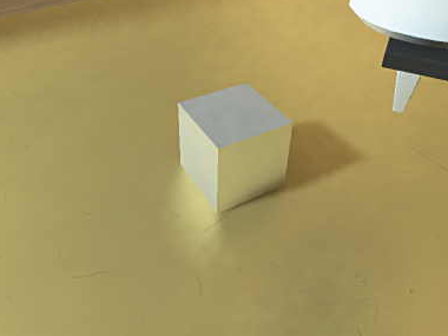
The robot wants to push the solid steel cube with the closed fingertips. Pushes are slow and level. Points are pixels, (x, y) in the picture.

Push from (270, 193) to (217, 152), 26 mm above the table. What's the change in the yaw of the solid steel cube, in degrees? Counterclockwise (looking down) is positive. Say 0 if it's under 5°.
-28
